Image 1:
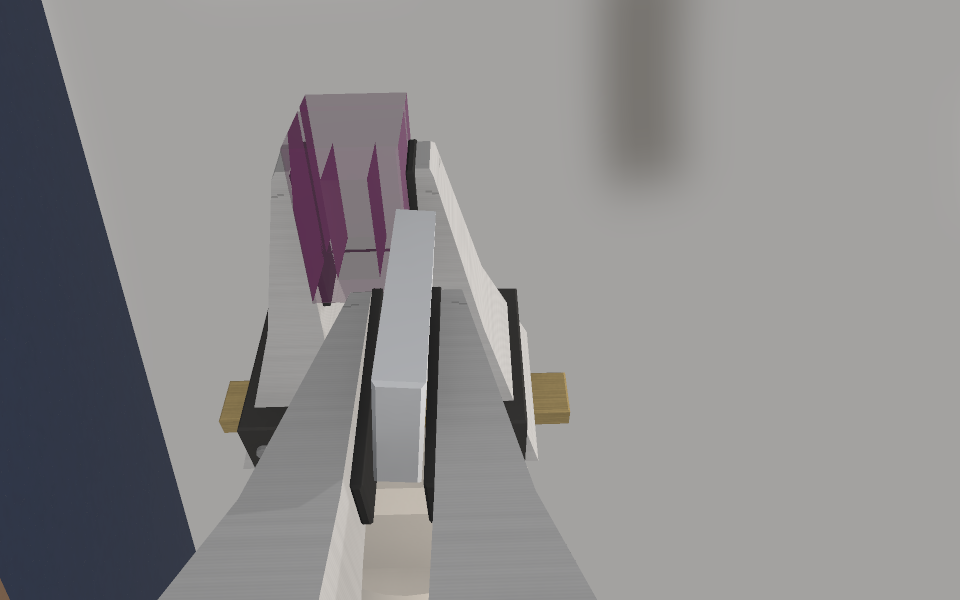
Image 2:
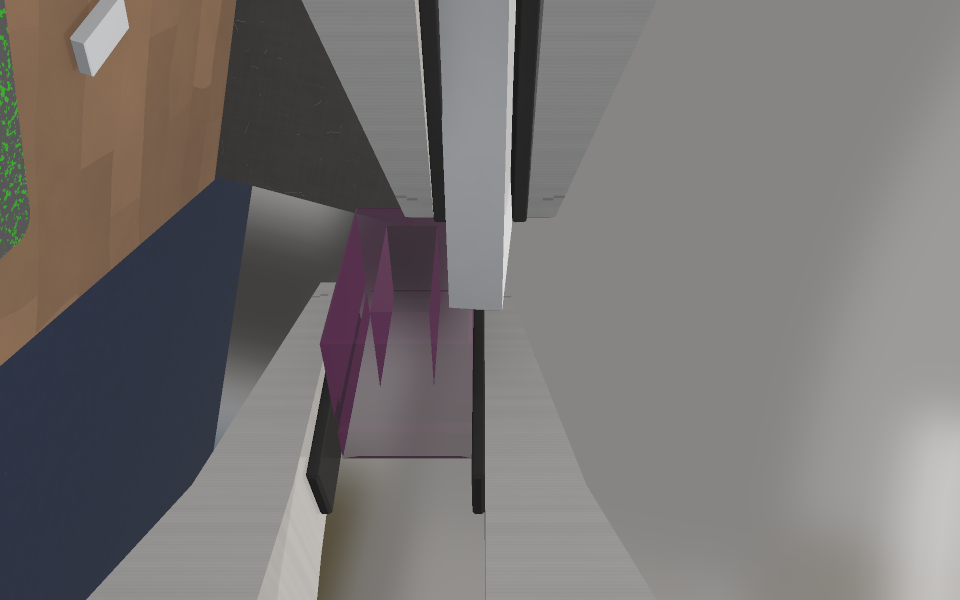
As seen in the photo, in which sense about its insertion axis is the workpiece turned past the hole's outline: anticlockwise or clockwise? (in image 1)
clockwise

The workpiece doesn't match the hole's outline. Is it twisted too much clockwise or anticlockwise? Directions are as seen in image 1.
clockwise

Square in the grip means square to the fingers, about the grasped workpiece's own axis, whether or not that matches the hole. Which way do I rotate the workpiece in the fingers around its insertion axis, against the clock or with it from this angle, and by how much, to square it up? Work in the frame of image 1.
Against the clock, 5.5°

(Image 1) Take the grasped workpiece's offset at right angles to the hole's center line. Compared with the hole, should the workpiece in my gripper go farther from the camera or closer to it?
It should go closer to the camera.

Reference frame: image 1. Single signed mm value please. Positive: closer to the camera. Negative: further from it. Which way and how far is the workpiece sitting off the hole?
-1.0

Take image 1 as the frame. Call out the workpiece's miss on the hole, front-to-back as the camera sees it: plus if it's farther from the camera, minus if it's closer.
+1.0 mm

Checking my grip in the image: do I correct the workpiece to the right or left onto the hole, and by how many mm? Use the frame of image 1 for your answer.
Left, 11.0 mm

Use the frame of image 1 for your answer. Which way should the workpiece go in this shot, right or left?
It should go left.

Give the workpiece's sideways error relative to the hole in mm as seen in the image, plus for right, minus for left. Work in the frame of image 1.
+11.0 mm
